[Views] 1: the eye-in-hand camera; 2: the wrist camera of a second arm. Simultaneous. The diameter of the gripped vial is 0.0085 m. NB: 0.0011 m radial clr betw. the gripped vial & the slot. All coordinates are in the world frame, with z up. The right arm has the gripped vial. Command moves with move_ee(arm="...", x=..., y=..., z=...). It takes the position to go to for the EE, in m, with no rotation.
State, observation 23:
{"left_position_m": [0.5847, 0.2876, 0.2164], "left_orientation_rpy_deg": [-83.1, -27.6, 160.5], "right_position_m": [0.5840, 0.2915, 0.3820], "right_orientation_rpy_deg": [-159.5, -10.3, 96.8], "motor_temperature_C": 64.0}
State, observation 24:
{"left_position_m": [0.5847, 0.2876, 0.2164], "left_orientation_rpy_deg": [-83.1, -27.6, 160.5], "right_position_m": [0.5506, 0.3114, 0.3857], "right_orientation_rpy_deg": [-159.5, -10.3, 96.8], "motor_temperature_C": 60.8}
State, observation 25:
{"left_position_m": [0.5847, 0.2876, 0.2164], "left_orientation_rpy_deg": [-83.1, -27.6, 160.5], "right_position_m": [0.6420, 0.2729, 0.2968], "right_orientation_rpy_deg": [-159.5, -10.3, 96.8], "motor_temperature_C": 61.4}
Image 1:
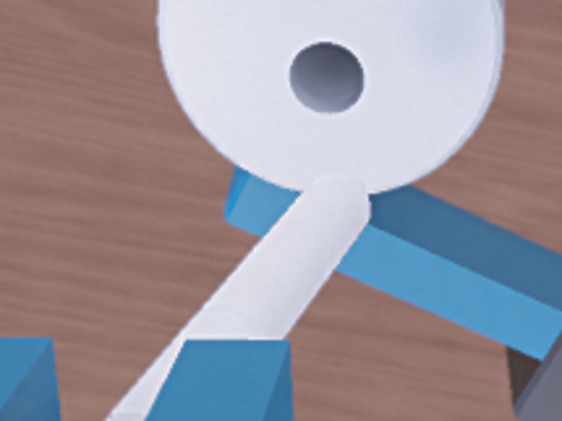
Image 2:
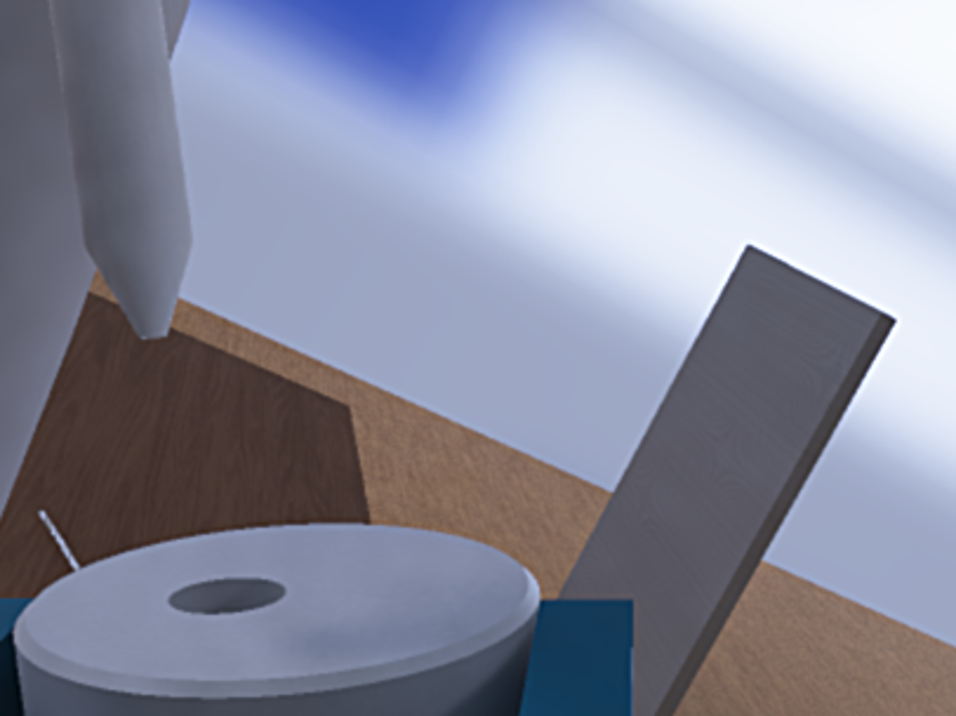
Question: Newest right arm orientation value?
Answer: [-159.5, -10.3, 96.8]
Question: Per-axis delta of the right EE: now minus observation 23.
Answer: [0.0580, -0.0186, -0.0852]
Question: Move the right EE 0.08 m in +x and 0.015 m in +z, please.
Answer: move_ee(arm="right", x=0.7220, y=0.2729, z=0.3118)
